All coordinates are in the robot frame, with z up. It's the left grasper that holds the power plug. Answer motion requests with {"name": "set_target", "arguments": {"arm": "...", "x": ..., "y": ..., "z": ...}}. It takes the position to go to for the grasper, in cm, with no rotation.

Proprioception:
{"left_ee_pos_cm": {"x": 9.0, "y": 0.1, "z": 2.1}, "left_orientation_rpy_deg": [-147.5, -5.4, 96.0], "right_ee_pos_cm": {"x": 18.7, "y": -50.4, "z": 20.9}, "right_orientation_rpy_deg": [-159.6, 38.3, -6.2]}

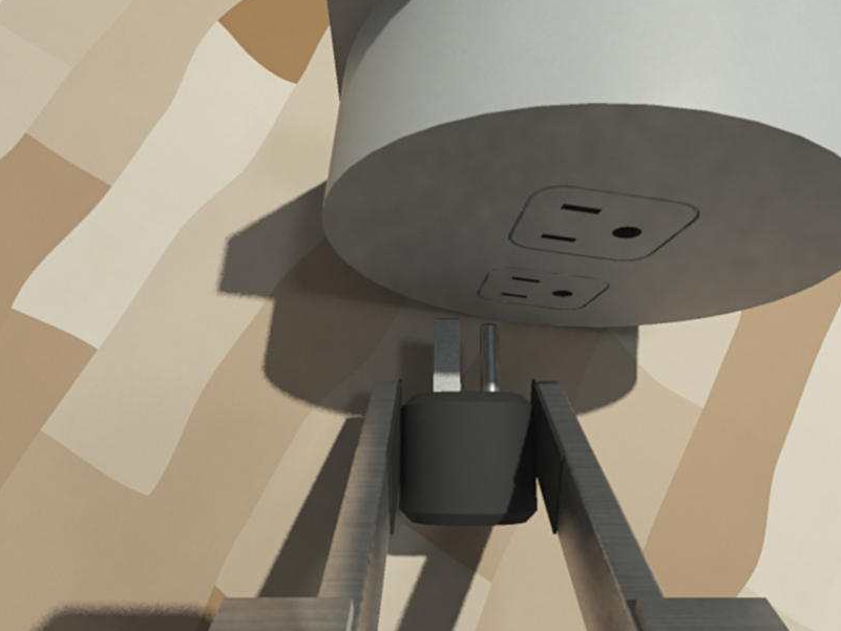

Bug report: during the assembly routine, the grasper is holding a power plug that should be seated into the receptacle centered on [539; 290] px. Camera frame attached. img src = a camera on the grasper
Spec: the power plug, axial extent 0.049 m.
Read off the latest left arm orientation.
[-147.5, -5.4, 96.0]

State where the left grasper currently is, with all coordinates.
{"x": 9.0, "y": 0.1, "z": 2.1}
